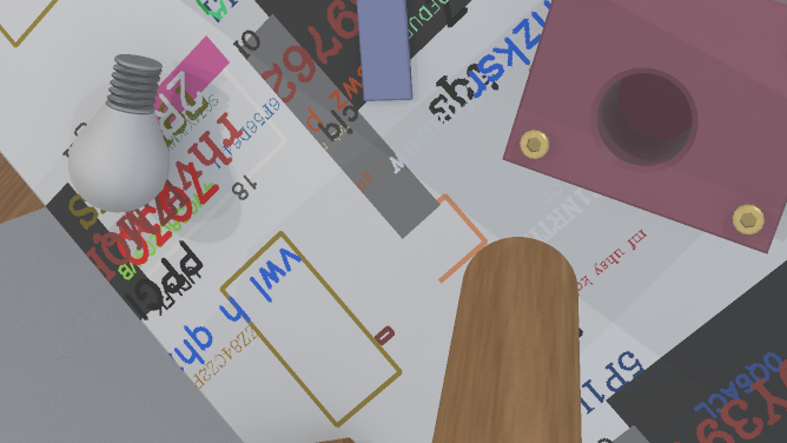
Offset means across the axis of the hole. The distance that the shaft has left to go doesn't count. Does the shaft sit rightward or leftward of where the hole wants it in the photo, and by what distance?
Leftward, 13 mm

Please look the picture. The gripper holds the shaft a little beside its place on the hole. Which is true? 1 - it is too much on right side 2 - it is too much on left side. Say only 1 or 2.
2

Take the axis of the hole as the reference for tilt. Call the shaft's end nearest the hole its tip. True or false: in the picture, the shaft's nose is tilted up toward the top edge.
True

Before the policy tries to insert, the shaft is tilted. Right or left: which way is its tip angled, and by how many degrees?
Left, 10 degrees

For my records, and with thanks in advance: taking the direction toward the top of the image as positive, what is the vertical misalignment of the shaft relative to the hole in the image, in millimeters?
-19 mm

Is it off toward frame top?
No

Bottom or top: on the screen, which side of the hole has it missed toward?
bottom
